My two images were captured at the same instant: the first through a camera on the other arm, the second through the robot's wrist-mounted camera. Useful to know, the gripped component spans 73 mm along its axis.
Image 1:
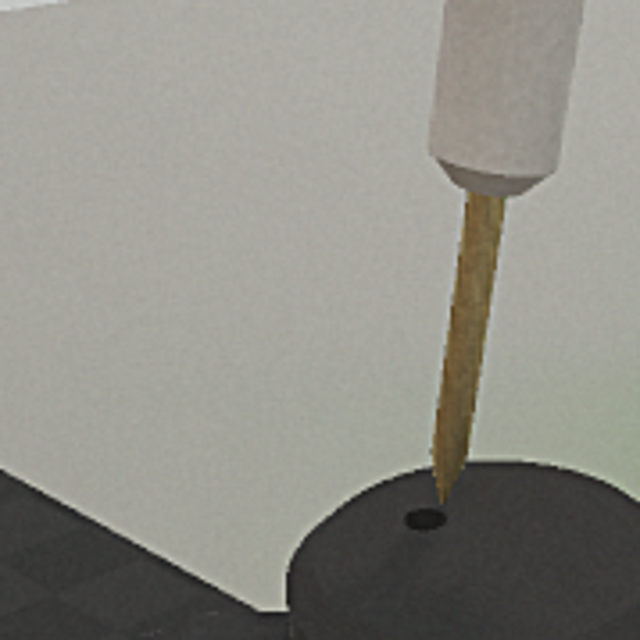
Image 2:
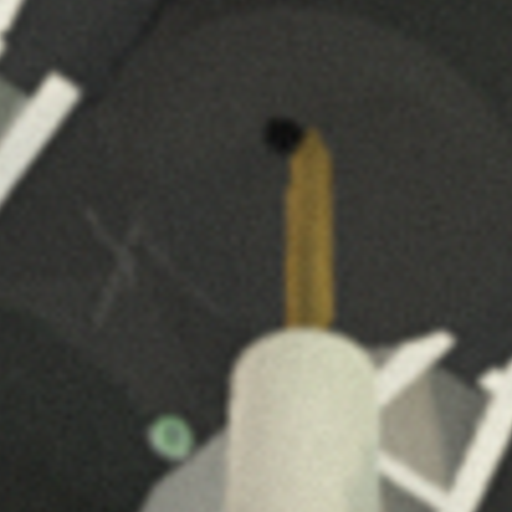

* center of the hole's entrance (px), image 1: (424, 519)
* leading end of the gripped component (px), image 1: (442, 503)
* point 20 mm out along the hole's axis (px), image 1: (410, 267)
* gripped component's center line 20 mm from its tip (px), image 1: (479, 244)
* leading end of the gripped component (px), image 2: (312, 129)
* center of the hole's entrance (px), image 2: (283, 136)
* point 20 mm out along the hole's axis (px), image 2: (213, 322)
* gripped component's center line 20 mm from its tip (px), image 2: (307, 320)
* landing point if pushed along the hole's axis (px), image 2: (313, 127)
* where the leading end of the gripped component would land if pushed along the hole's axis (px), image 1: (442, 505)

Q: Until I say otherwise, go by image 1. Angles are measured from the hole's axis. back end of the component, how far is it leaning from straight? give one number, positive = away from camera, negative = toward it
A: +6°

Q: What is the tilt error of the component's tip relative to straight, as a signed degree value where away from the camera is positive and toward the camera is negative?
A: -6°

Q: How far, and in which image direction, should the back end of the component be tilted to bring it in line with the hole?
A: 10° to the left

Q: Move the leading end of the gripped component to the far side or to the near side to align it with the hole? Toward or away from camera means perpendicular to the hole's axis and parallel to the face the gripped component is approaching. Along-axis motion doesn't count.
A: near side
